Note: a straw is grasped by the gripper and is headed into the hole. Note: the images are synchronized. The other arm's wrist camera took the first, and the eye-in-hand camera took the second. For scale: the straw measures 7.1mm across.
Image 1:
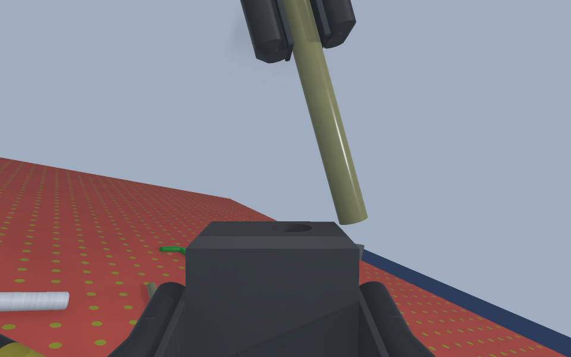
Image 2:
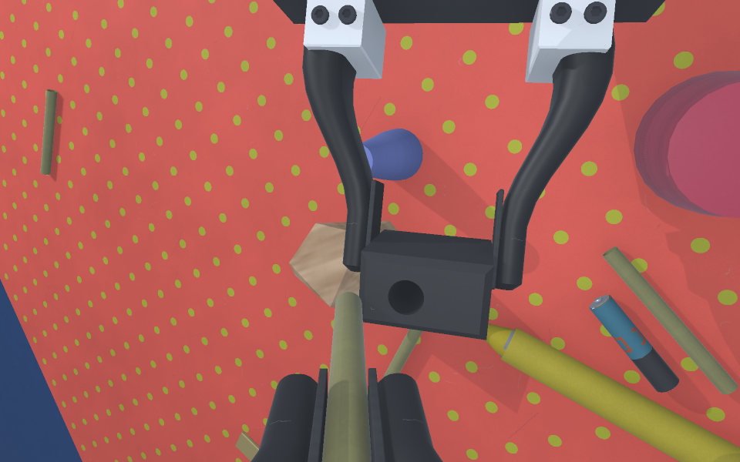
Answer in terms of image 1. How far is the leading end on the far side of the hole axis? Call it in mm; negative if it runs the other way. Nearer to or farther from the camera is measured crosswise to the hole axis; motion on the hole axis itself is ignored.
6

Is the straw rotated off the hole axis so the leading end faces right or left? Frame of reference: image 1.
right

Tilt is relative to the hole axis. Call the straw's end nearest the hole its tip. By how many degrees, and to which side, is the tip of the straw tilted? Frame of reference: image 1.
16° to the right

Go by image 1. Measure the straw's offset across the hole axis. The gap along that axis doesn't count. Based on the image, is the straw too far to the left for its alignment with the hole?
No

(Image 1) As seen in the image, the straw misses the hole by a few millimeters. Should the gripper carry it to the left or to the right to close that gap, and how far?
To the left, 15 mm
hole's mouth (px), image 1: [291, 227]
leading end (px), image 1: [353, 220]
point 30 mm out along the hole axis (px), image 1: [292, 96]
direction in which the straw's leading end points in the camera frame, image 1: [0.27, 0.96, 0.03]
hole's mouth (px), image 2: [405, 297]
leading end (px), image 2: [348, 304]
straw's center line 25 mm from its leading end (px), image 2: [348, 349]
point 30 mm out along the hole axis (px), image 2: [382, 348]
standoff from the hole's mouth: 1 mm
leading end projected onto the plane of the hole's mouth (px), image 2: [349, 302]
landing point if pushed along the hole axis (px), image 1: [353, 224]

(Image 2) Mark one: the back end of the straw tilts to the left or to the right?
right

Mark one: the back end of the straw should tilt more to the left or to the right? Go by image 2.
left
